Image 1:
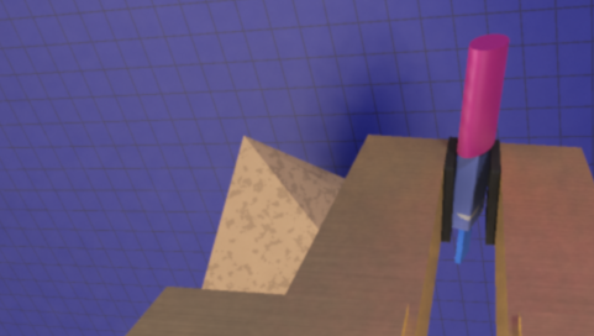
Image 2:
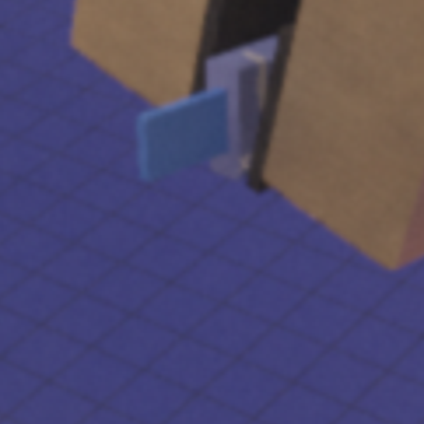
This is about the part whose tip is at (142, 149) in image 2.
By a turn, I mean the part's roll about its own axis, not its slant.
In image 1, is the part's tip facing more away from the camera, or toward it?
Away
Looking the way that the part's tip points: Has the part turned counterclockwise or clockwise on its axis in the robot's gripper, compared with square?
Clockwise
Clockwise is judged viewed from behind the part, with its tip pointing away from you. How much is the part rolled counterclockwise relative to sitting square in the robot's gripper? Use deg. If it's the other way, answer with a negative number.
-16
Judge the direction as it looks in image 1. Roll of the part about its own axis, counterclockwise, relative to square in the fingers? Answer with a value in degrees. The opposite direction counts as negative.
-16
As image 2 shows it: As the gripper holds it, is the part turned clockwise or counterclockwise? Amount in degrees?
16 degrees counterclockwise
